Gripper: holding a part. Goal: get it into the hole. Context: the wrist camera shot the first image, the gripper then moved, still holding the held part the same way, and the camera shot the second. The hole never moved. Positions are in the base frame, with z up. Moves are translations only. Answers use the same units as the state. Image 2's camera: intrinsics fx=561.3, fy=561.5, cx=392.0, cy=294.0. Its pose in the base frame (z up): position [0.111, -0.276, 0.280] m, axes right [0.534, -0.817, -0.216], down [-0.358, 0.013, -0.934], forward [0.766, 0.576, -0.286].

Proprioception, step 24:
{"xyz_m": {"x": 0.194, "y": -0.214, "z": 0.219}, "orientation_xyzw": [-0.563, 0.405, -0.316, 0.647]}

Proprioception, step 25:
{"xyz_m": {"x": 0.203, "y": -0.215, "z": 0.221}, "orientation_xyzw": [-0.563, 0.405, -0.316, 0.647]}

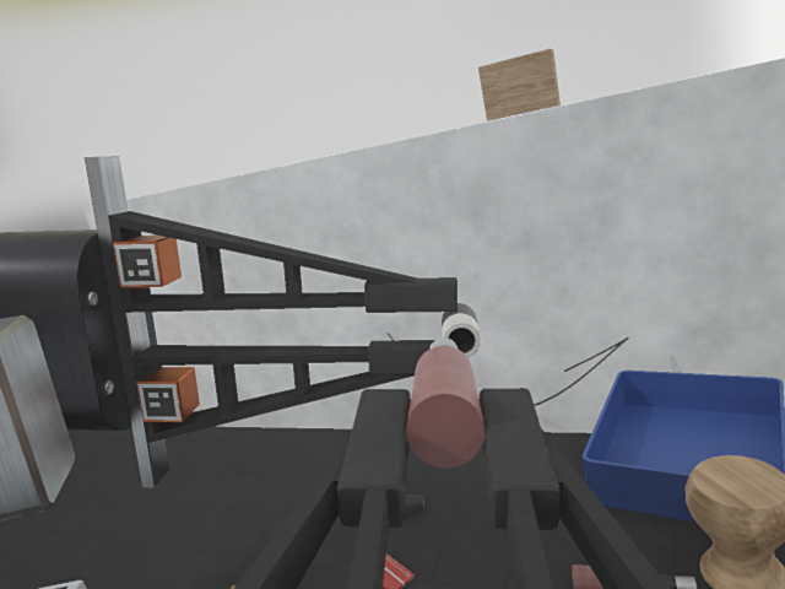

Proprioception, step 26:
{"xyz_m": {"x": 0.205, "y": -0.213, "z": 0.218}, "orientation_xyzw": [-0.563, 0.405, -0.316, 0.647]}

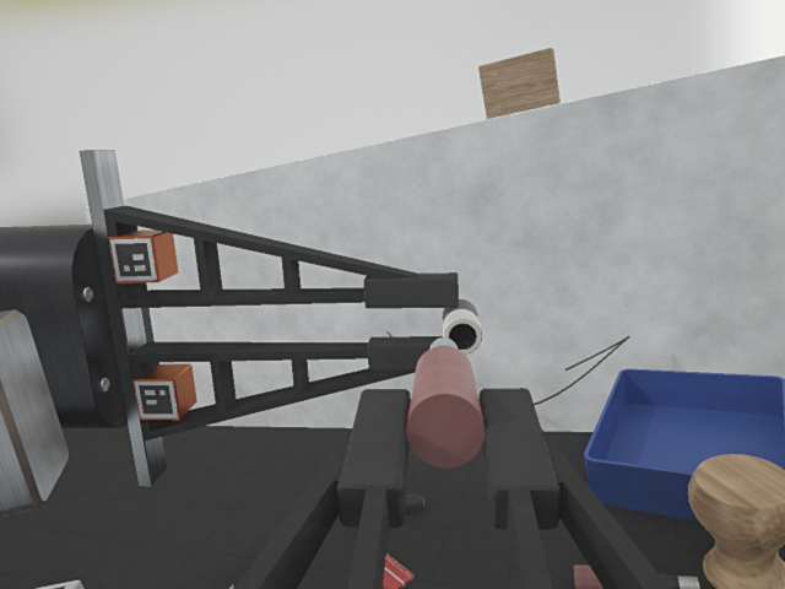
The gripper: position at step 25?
{"x": 0.203, "y": -0.215, "z": 0.221}
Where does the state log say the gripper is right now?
{"x": 0.205, "y": -0.213, "z": 0.218}
